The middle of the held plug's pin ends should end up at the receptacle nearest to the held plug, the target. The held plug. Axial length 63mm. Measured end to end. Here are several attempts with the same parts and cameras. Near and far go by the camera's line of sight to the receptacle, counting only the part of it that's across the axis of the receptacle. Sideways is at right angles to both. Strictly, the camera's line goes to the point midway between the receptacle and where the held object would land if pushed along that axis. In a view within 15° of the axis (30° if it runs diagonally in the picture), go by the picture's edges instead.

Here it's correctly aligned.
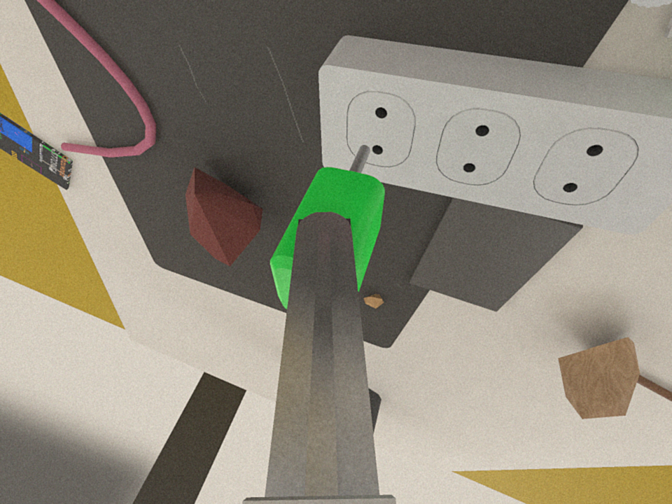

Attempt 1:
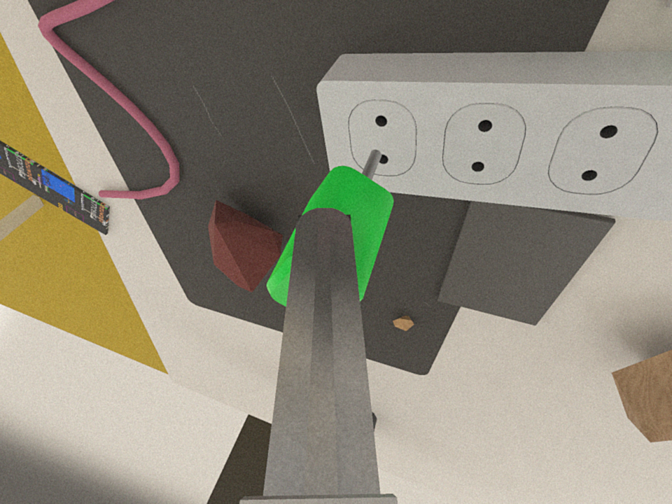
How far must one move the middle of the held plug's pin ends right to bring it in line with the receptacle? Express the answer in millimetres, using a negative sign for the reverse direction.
2.2
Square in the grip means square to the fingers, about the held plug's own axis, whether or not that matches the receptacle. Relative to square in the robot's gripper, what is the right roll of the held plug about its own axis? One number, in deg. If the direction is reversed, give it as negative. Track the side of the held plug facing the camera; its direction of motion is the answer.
27.7
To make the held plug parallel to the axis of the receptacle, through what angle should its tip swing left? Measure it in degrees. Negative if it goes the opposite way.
-1.3
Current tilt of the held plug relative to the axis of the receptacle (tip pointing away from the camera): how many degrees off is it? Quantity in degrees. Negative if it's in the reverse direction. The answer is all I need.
-2.9
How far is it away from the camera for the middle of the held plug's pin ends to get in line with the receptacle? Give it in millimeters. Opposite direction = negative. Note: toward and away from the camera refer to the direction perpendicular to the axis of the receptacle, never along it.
0.8
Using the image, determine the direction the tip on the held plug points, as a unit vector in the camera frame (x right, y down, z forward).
[0.31, -0.76, 0.57]
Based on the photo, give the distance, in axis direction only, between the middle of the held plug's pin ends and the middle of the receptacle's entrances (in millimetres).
23.3

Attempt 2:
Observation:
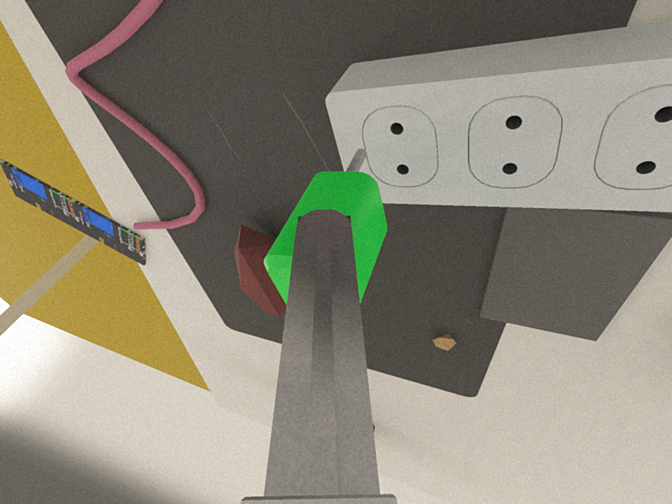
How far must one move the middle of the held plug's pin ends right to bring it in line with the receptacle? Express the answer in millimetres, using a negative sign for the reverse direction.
8.5
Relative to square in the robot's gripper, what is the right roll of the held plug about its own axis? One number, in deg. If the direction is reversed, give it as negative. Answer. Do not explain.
-15.5
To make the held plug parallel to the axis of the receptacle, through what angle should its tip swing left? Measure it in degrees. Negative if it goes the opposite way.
-0.6
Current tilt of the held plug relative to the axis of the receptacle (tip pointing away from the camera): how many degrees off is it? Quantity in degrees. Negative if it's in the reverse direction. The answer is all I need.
-1.0
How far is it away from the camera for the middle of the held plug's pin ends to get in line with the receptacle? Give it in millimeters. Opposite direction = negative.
-7.8
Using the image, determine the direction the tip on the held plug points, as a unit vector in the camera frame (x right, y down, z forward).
[0.33, -0.73, 0.60]
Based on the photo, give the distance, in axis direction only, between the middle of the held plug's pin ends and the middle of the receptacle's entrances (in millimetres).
12.1

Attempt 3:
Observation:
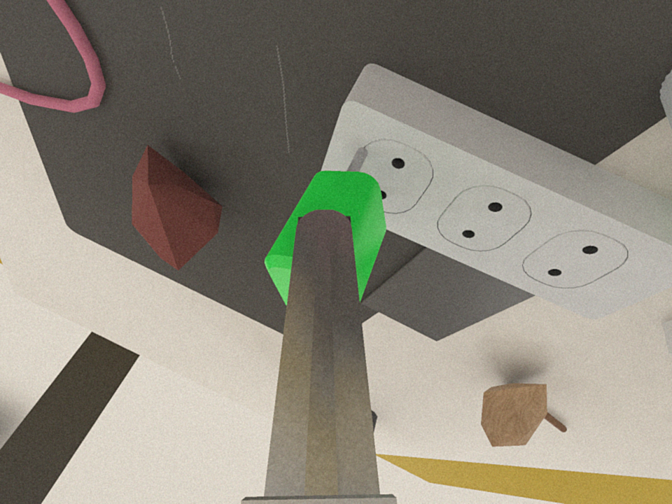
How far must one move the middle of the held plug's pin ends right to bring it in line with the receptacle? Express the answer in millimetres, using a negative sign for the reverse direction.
9.7
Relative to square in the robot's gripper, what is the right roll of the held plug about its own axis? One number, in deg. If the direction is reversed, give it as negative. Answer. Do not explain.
-13.0
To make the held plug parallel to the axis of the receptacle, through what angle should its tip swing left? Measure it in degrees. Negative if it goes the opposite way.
1.7
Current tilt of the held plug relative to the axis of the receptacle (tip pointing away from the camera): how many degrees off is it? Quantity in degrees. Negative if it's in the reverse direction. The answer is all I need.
1.2
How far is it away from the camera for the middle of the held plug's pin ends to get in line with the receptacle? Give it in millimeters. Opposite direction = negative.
0.4
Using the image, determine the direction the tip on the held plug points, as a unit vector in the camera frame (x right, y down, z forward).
[0.33, -0.74, 0.59]
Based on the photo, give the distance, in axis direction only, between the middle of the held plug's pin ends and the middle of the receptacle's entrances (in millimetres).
0.5

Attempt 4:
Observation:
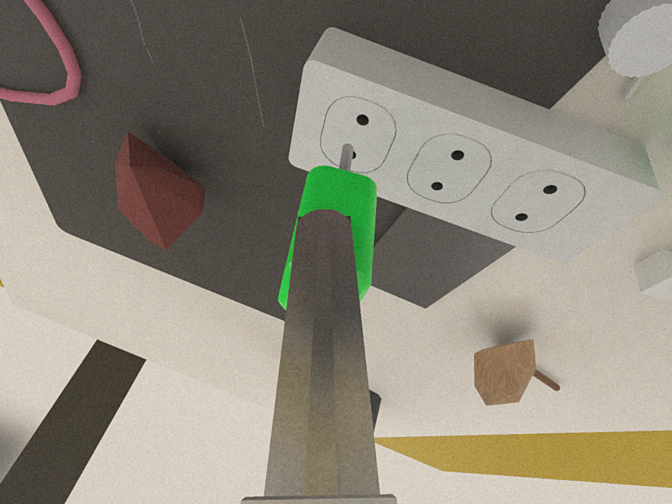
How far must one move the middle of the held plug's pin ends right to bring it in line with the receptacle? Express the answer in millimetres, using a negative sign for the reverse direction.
1.8
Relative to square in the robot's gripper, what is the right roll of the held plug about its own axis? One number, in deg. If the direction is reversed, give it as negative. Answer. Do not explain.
14.3
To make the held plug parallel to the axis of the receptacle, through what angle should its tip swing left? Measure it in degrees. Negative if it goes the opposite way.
-7.4
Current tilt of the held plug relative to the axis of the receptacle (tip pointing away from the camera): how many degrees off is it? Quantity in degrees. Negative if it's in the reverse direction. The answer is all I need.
3.3
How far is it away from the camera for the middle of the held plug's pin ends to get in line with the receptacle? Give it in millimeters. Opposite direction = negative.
-2.5
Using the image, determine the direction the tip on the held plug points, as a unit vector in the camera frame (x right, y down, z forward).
[0.11, -0.79, 0.61]
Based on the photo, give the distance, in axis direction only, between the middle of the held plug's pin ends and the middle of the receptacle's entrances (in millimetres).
16.3

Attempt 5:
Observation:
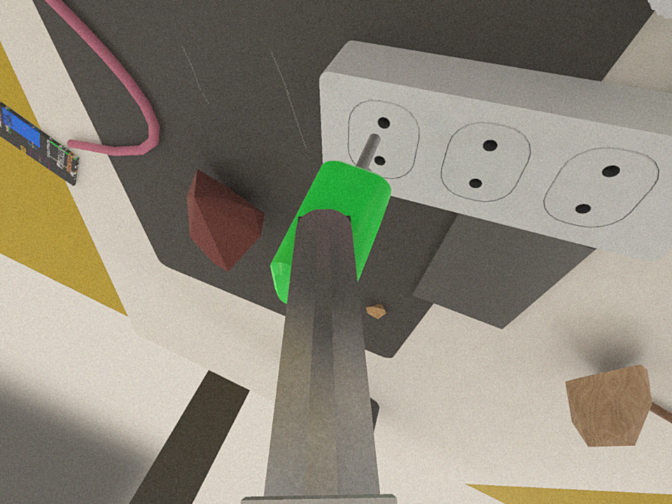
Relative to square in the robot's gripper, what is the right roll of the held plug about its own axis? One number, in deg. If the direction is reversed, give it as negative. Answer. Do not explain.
8.2
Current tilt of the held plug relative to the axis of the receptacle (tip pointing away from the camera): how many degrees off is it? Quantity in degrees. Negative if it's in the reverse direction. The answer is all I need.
-8.5
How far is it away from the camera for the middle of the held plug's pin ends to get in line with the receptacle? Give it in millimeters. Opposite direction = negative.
5.7
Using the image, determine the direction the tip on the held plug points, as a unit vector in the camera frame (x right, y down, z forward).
[0.36, -0.83, 0.43]
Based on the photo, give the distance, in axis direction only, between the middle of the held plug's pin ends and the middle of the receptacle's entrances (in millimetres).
16.3

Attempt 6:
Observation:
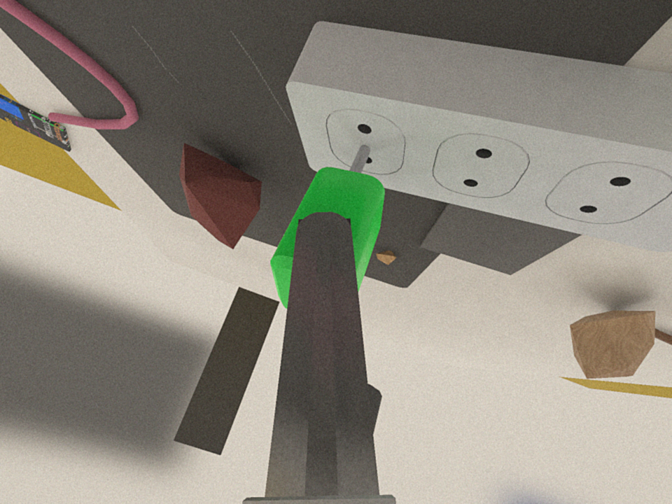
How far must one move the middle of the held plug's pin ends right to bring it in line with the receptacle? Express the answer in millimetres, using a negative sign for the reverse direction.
-2.5
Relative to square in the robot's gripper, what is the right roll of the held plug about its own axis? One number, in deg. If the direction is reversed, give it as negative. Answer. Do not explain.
0.0
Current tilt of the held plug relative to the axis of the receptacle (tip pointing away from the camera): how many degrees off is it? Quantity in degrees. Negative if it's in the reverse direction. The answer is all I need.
17.5
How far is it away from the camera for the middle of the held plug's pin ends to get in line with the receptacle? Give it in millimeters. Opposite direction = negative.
-10.1
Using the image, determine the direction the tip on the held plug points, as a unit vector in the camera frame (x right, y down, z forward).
[0.31, -0.76, 0.57]
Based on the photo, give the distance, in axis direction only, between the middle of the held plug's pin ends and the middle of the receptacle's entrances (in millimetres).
3.5

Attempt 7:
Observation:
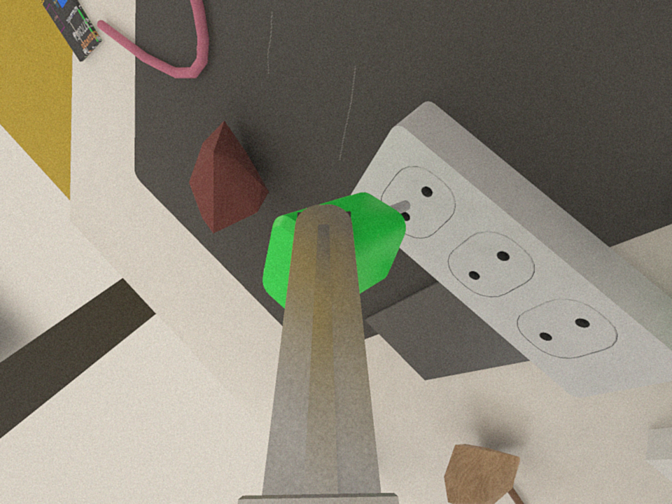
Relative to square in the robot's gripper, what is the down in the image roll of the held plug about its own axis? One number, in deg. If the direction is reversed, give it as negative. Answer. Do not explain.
-1.0
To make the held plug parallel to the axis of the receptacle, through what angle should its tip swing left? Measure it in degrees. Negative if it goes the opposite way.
13.7
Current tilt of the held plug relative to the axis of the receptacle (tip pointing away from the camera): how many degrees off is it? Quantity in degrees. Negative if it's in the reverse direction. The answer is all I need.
13.2
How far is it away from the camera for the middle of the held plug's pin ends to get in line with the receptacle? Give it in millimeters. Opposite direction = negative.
-0.1
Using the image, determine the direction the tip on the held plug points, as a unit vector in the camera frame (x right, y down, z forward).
[0.64, -0.29, 0.71]
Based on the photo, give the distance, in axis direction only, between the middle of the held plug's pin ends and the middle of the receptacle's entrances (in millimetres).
16.3
